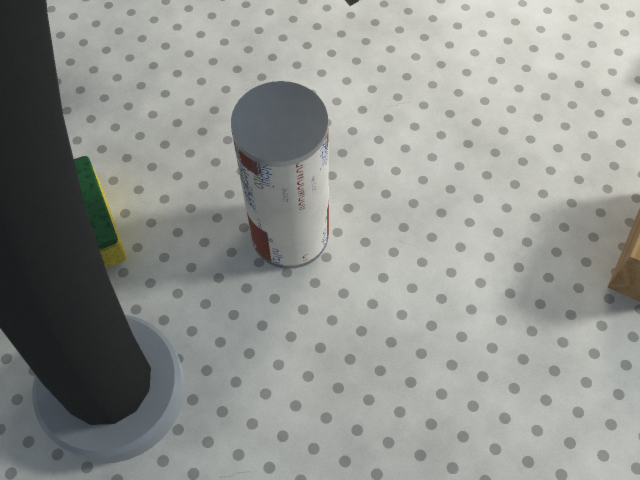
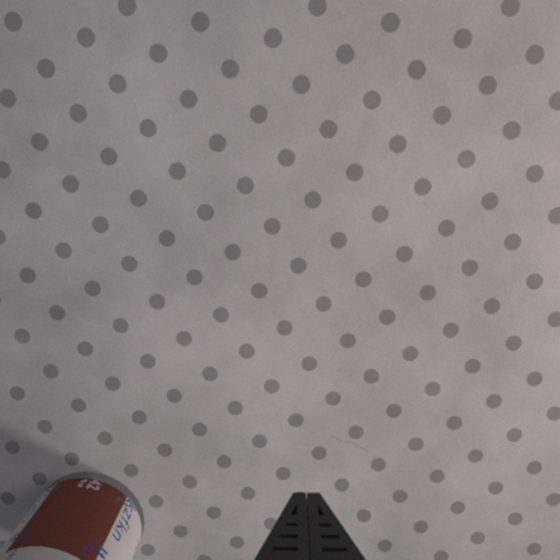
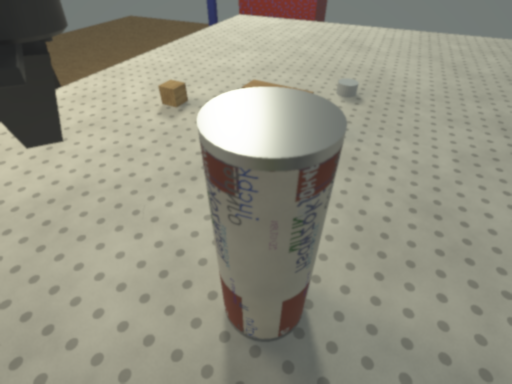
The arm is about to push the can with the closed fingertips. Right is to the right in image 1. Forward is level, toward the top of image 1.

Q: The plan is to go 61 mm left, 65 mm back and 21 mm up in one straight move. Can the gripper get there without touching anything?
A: Yes.
